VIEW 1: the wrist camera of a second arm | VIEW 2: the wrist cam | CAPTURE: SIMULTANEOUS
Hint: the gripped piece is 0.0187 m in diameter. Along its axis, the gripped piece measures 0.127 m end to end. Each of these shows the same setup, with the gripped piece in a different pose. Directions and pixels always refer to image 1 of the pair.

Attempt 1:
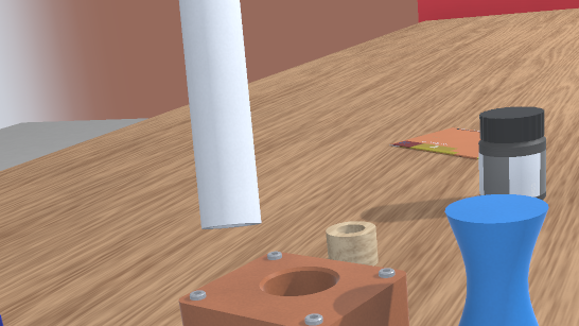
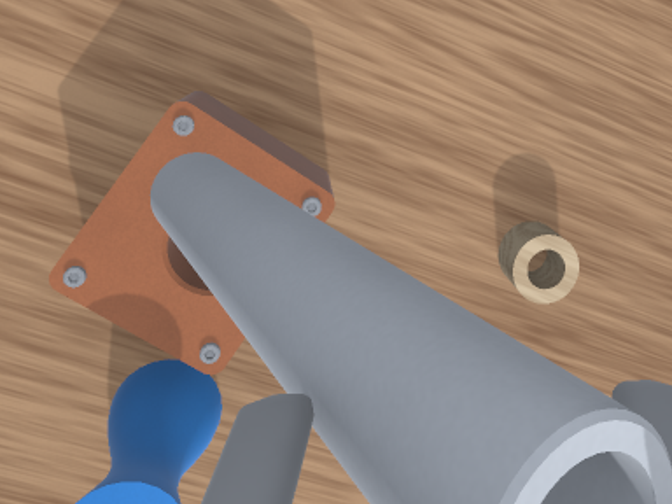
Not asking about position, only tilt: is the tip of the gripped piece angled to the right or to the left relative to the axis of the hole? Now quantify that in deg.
2 deg left
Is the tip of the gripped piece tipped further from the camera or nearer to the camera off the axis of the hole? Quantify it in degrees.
20 deg nearer
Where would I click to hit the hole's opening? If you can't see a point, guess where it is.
(299, 280)
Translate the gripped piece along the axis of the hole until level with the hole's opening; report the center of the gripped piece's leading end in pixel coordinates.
(240, 288)
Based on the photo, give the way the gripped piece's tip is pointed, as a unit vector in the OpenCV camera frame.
[0.10, 1.00, 0.02]

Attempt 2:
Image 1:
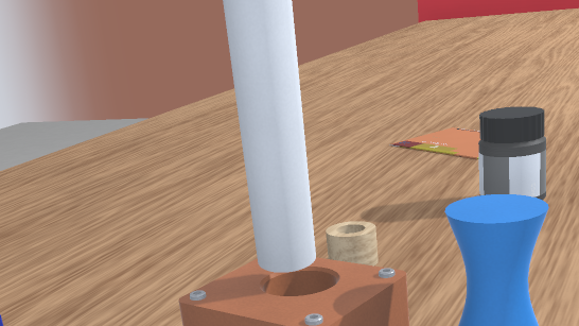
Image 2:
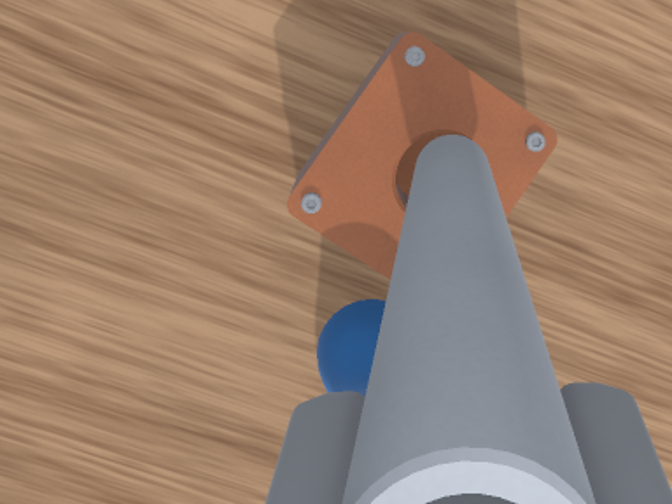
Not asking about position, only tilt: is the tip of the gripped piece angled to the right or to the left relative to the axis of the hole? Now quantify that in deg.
0 deg
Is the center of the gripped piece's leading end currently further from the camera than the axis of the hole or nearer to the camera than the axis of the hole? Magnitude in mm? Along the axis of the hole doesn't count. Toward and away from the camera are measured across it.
2.0 mm further
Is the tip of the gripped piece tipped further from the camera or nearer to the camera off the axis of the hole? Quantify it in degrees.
8 deg further
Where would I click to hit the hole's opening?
(299, 280)
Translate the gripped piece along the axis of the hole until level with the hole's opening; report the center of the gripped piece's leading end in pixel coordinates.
(289, 279)
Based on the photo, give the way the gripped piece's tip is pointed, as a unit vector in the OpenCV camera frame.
[0.11, 0.87, 0.48]
